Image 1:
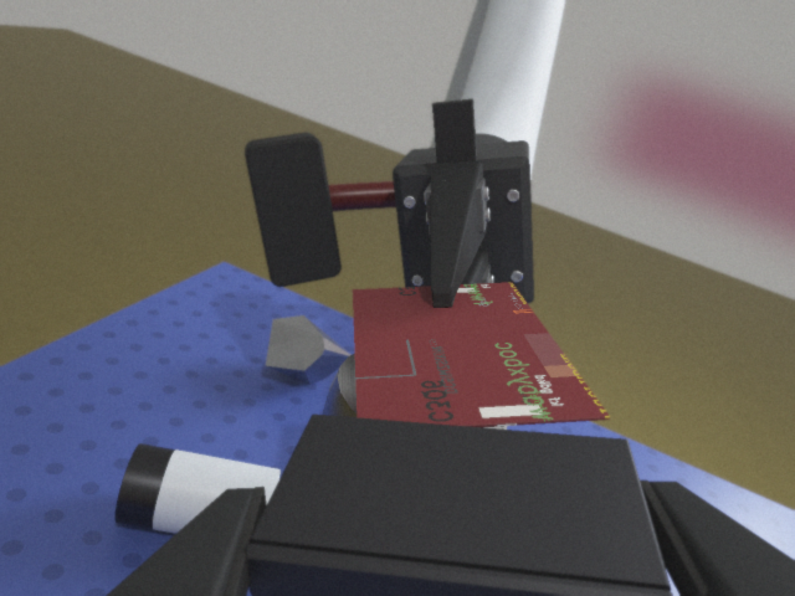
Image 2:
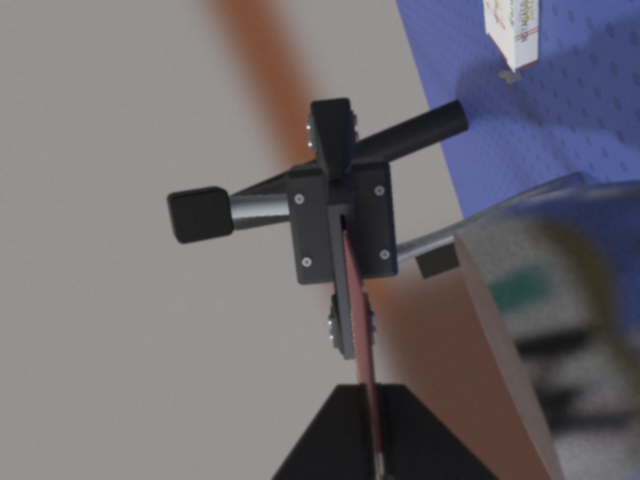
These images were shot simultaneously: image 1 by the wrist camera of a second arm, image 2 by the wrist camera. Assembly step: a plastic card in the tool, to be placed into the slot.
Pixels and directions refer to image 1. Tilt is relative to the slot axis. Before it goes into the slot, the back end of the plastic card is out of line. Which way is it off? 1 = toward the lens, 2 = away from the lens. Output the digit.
2

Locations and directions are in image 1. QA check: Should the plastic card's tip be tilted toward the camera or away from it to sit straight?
The tip should be tilted 2.6° away from the camera.

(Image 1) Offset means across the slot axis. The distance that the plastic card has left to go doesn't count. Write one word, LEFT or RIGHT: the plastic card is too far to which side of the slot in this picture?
RIGHT

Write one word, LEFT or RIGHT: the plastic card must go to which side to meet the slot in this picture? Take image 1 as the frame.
LEFT

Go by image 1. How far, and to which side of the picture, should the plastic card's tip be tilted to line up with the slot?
13.4° to the left
